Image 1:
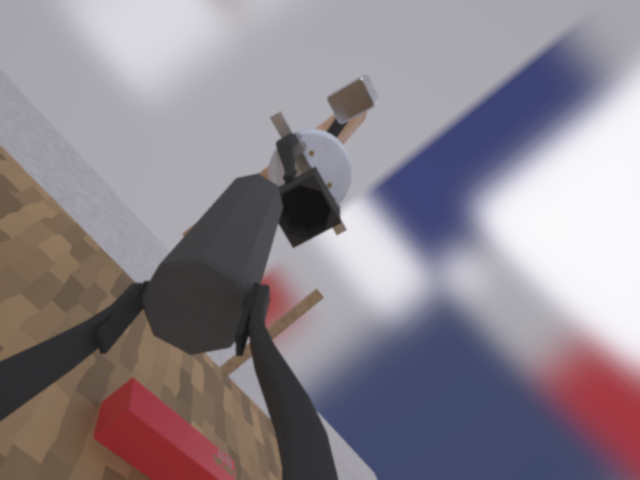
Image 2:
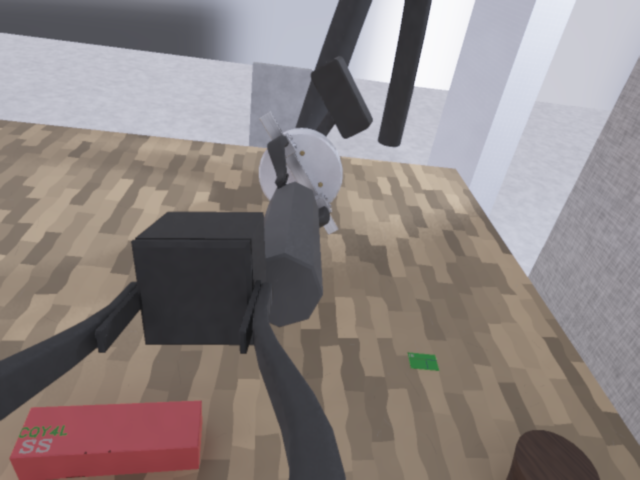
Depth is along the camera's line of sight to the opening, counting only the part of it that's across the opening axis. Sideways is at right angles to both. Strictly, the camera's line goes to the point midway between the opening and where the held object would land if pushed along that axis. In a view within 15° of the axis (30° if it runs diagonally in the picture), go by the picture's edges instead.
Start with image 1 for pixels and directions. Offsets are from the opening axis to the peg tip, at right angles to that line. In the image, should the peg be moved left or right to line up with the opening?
Right

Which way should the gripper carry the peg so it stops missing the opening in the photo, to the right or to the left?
It should carry it to the right.

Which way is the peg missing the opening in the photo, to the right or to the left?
It's missing it to the left.

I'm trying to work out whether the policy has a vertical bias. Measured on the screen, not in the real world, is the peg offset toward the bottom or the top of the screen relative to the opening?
Top

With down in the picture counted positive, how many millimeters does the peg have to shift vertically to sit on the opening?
10 mm

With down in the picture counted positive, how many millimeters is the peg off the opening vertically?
-10 mm
